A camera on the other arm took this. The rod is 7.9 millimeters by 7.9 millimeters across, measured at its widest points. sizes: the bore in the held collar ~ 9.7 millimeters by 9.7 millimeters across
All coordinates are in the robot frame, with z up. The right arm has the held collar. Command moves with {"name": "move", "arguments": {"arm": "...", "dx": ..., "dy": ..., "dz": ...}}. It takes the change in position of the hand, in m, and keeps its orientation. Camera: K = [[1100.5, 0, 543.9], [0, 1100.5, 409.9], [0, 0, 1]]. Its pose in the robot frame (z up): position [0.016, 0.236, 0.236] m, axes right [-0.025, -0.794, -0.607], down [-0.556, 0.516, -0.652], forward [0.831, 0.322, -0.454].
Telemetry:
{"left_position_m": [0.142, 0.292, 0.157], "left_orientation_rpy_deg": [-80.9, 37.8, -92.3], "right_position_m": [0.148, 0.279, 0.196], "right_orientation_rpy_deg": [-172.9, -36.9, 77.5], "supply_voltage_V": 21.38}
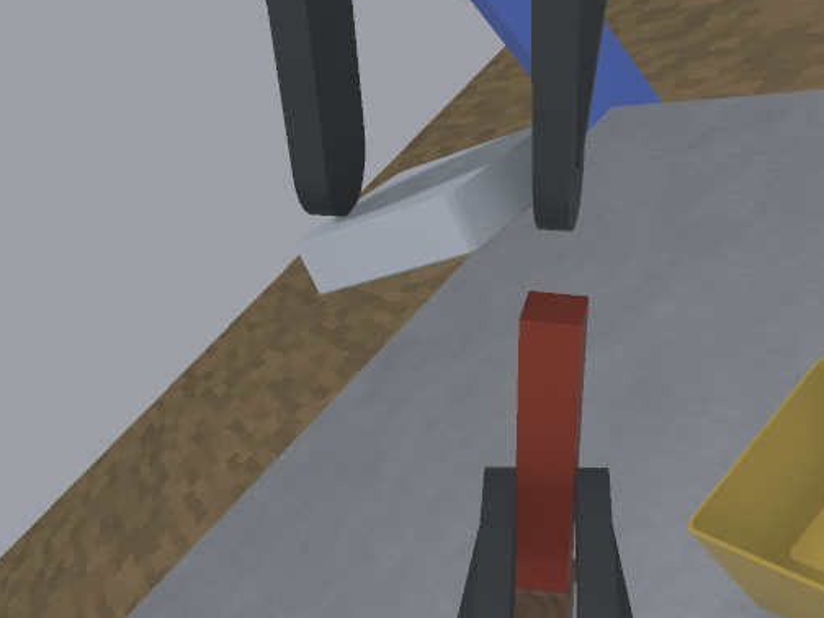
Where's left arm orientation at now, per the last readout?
[-80.9, 37.8, -92.3]
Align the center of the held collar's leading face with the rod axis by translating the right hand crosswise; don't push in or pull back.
{"name": "move", "arguments": {"arm": "right", "dx": -0.008, "dy": -0.011, "dz": -0.009}}
